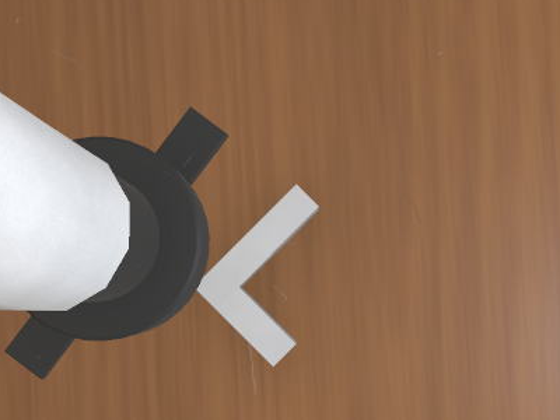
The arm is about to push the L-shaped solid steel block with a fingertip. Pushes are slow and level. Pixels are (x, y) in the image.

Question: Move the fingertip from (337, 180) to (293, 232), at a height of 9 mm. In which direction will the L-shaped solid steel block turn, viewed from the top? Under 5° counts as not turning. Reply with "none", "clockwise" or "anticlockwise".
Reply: none
